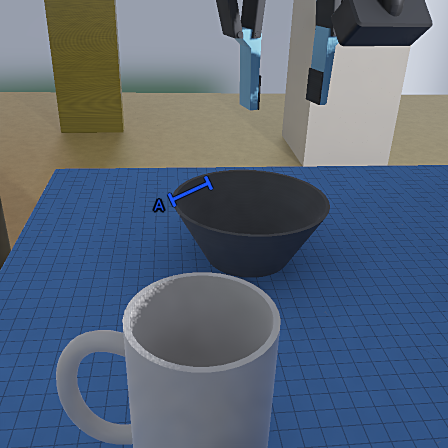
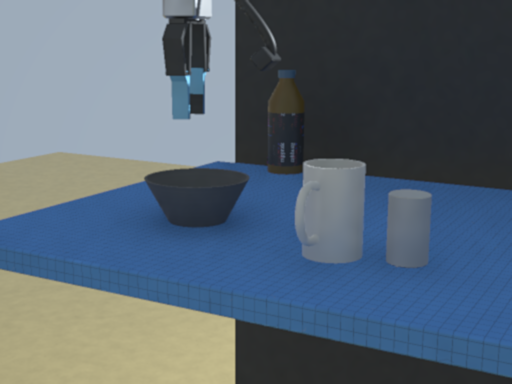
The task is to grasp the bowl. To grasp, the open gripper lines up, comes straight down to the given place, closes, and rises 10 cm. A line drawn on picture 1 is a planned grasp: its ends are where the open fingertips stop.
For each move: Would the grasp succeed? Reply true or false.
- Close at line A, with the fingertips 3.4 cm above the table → false
